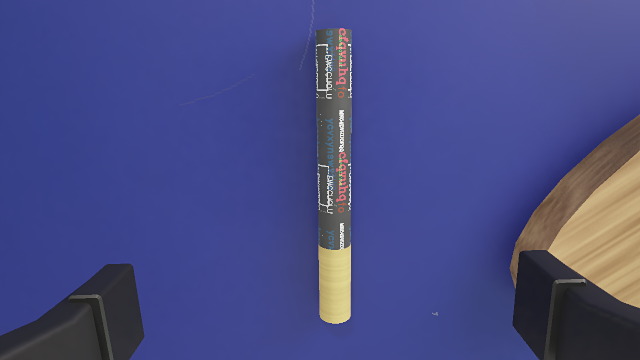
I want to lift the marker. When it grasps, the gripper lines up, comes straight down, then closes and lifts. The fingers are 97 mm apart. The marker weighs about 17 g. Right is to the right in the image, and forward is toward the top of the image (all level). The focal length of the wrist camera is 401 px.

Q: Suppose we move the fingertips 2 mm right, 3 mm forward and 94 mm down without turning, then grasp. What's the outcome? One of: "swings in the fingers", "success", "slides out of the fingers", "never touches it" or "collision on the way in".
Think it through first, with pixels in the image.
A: Open fingertips: (228, 191) and (428, 184)
Their height above the table: 7 mm
Way in: clear.
The fingers overlap it by 9 mm from their tips.
Width at the pads: 15 mm
Once gripped, the pads press on it head-on.
Weight: about 17 g
Center of mass: (334, 185), 1 mm horizontally from the middle of where it's gripped
The pads can hold that.
Answer: success

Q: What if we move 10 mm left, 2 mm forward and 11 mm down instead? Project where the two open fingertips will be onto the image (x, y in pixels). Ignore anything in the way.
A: (120, 275) and (462, 264)

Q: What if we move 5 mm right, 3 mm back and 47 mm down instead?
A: (209, 239) and (467, 230)

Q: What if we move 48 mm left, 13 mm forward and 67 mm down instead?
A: (91, 186) and (325, 178)

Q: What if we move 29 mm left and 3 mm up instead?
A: (19, 308) and (406, 296)

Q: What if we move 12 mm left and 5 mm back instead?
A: (95, 318) and (466, 306)

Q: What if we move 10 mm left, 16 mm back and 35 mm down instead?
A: (159, 289) and (433, 280)
